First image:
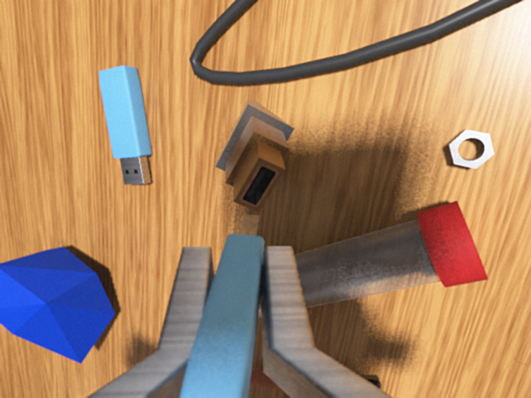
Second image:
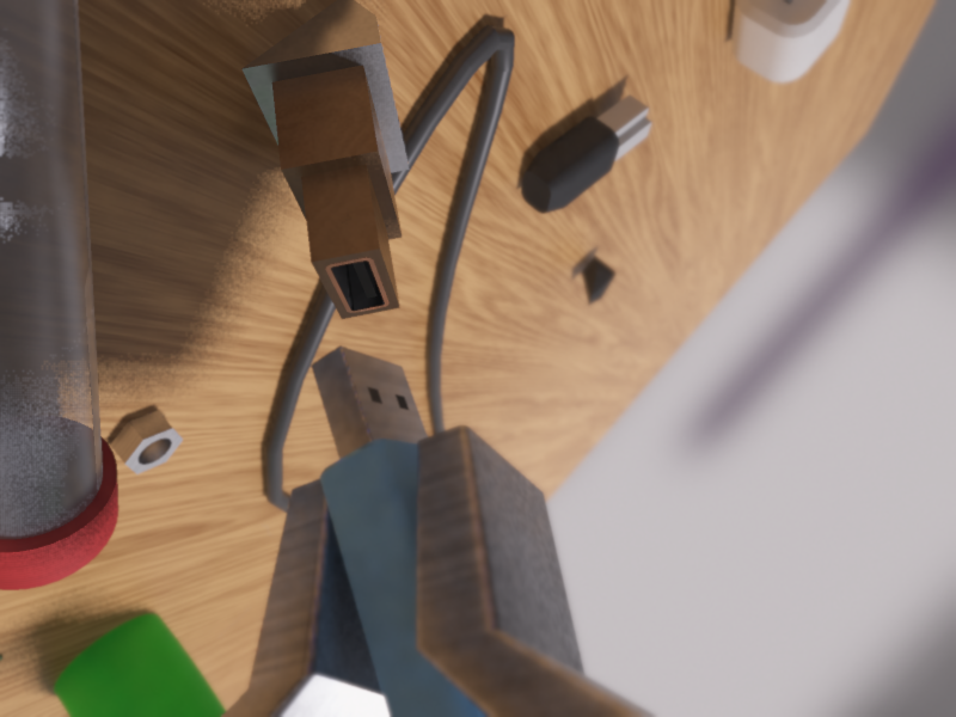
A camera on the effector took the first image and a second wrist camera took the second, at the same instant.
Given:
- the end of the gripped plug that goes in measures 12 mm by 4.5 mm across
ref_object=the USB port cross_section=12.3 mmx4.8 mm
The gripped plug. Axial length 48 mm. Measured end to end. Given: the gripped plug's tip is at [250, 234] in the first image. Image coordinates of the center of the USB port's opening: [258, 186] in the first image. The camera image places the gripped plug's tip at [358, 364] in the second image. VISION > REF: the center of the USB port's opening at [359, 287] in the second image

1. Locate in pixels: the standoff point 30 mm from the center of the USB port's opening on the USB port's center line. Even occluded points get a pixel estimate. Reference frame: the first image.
[267, 255]
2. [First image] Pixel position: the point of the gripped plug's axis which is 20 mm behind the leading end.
[240, 286]
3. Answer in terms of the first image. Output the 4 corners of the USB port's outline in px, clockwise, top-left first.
[261, 165], [276, 172], [256, 205], [241, 199]
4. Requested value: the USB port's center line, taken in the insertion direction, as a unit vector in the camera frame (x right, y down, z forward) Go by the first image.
[-0.08, -0.52, 0.85]
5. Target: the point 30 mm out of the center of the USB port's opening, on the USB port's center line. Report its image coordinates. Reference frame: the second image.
[392, 511]
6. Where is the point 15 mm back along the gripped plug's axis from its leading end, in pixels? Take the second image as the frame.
[399, 485]
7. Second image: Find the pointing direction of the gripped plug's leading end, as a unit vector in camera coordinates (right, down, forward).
[-0.35, -0.85, 0.39]
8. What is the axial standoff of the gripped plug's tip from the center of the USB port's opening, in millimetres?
14.1 mm
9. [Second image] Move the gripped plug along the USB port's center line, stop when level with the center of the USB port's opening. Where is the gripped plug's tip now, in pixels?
[344, 260]
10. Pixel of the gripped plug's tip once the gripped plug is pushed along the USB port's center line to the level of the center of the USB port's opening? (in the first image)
[248, 205]
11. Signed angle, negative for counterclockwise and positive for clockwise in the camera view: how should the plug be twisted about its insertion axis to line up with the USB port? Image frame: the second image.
26°
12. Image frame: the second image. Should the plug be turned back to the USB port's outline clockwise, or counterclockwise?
clockwise
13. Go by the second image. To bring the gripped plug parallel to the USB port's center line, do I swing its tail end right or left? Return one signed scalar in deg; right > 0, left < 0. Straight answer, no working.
-10
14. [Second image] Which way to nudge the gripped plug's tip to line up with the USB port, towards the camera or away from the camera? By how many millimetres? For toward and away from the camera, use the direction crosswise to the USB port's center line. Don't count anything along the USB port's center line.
Away, 6.9 mm
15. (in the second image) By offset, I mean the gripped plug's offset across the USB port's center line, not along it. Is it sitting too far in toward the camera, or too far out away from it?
Too far in toward the camera
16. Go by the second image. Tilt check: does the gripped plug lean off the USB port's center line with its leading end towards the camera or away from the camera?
Away
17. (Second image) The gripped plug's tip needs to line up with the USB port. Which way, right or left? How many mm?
Right, 1.4 mm
